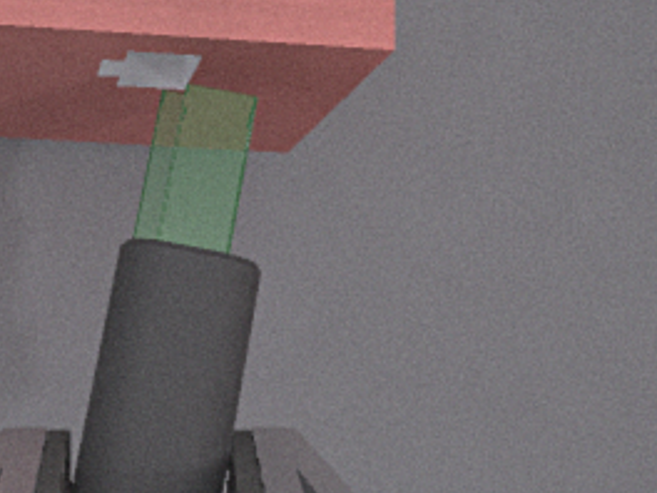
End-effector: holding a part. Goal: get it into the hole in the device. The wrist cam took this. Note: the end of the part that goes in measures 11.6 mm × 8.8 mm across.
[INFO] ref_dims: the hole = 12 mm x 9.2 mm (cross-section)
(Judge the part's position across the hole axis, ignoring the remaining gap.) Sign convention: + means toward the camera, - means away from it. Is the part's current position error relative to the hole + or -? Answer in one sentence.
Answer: The error is +.

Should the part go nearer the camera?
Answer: No

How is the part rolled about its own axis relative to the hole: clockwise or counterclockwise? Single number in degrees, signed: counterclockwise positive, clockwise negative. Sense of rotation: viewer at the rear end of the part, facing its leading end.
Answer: 7

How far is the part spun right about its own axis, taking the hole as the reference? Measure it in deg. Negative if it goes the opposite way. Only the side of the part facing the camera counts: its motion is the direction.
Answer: -7

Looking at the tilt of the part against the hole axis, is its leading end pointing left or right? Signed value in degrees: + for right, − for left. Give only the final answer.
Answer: 9

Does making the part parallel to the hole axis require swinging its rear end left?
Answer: No

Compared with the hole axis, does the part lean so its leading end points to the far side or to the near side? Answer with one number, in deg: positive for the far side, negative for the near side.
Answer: 1
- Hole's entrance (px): (157, 71)
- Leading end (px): (219, 105)
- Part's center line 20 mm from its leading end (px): (180, 312)
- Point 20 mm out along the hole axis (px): (151, 274)
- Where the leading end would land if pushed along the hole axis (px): (219, 65)
